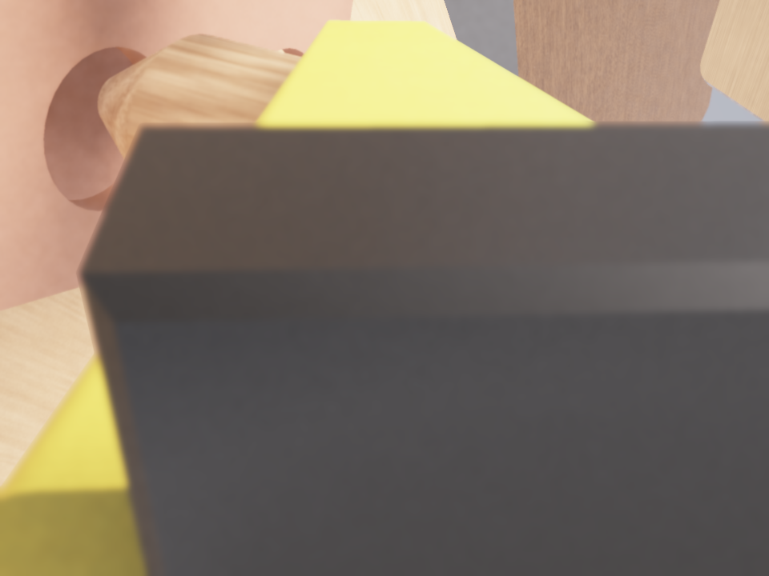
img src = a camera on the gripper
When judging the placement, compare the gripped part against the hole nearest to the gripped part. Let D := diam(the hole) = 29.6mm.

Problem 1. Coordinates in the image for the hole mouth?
(113, 131)
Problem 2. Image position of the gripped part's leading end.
(118, 101)
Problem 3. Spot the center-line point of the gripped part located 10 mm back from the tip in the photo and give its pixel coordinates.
(160, 114)
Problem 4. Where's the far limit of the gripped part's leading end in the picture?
(136, 108)
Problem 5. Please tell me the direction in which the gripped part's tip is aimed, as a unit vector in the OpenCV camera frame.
[-0.85, -0.32, 0.41]
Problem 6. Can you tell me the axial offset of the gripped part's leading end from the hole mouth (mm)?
1.6
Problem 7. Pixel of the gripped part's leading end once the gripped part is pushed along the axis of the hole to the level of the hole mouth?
(111, 99)
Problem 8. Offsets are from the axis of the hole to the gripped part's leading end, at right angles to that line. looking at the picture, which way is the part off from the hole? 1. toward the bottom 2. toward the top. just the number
2
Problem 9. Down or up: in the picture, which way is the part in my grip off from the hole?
up
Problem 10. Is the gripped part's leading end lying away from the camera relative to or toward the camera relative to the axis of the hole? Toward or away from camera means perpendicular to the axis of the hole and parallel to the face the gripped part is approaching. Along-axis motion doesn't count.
Toward
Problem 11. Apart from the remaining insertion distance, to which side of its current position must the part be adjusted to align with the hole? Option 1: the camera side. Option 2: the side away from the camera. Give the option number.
2
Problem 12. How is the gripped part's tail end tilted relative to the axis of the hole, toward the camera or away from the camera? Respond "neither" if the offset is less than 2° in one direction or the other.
neither
